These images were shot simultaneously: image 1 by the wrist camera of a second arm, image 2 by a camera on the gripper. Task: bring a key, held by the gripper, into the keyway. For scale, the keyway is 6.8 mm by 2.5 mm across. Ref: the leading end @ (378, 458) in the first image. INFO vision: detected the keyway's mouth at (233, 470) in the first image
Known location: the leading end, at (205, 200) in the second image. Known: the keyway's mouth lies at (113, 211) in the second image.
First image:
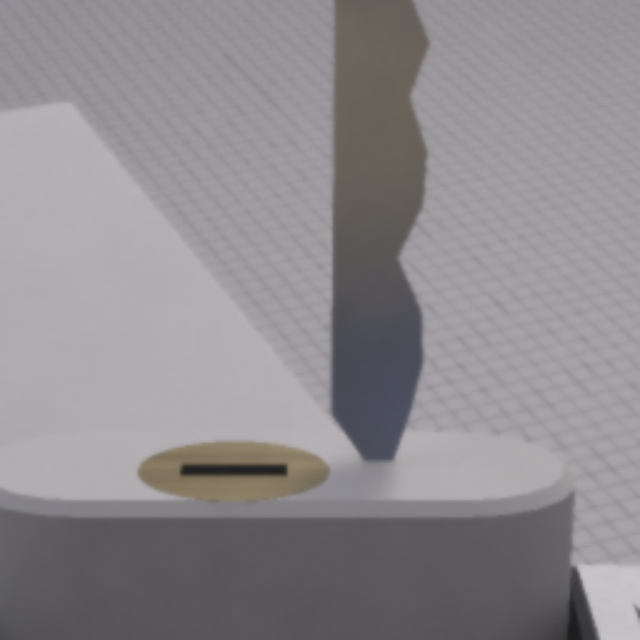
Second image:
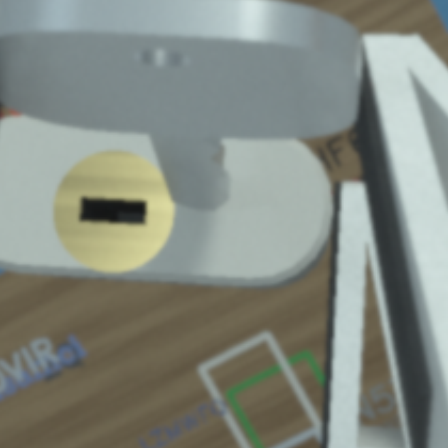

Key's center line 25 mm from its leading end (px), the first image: (384, 57)
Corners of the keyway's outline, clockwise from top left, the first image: (181, 464), (287, 464), (287, 476), (179, 476)
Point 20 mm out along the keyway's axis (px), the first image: (231, 153)
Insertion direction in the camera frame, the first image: [0.00, 0.94, 0.34]
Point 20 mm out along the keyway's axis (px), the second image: (86, 199)
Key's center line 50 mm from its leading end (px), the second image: (168, 56)
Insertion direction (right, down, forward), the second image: [0.05, 0.15, 0.99]
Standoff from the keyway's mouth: 0 mm
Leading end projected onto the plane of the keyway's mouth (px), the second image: (205, 200)
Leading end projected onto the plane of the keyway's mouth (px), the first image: (378, 463)
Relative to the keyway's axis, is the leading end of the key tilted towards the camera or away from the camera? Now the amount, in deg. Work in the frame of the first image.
Towards, 9°
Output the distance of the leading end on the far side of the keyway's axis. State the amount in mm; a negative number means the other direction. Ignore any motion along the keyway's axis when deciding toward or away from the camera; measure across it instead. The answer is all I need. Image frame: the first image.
+2
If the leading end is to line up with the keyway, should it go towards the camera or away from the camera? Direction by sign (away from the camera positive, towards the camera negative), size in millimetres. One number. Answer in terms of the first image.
-2
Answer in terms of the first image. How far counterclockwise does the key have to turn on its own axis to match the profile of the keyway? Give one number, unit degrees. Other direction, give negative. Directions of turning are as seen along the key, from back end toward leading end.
0
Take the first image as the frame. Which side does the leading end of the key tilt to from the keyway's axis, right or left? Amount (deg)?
0°
